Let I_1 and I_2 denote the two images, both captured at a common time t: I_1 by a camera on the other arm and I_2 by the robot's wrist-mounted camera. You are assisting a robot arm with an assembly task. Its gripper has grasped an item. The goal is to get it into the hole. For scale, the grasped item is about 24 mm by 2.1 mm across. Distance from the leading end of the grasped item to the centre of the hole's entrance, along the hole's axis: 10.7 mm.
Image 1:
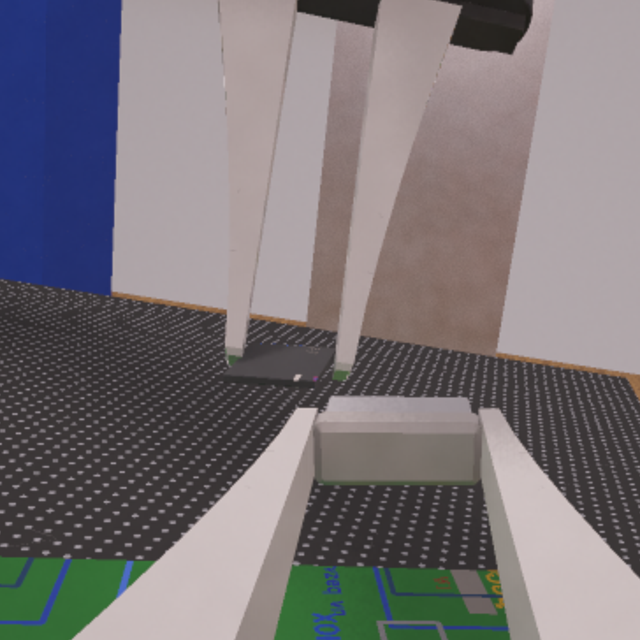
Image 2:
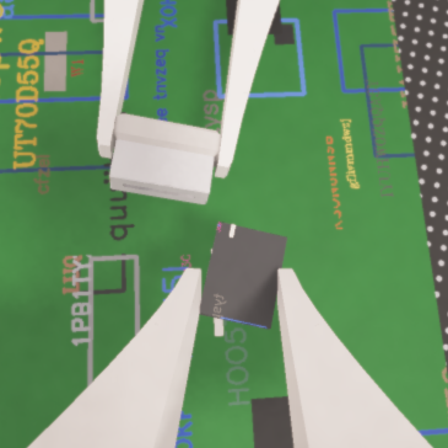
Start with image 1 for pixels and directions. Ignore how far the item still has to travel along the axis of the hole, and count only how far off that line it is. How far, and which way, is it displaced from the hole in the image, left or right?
33.7 mm left
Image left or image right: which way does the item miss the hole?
Image left
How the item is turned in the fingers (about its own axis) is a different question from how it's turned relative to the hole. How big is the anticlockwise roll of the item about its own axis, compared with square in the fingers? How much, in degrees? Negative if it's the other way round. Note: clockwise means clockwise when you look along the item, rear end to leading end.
-8
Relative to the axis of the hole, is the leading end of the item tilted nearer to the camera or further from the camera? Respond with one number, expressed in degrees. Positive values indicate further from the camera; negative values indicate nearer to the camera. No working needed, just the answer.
+1
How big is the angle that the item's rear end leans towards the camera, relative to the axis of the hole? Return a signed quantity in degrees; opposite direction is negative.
+1
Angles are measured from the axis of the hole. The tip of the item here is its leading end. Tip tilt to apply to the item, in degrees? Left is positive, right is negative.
-5°
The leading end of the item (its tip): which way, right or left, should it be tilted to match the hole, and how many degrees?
Right, 5°
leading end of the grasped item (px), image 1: [269, 381]
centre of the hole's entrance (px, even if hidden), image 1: [399, 419]
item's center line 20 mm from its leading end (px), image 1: [286, 360]
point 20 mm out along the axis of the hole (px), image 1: [400, 394]
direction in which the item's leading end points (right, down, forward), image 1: [-0.06, 0.31, -0.95]
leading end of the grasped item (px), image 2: [252, 230]
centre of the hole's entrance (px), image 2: [159, 191]
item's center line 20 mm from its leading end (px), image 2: [241, 286]
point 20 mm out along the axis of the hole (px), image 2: [150, 245]
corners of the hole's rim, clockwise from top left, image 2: [123, 183], [194, 195], [194, 198], [123, 186]
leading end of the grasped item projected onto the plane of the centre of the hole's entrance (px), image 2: [256, 200]
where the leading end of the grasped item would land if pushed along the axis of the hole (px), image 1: [262, 394]
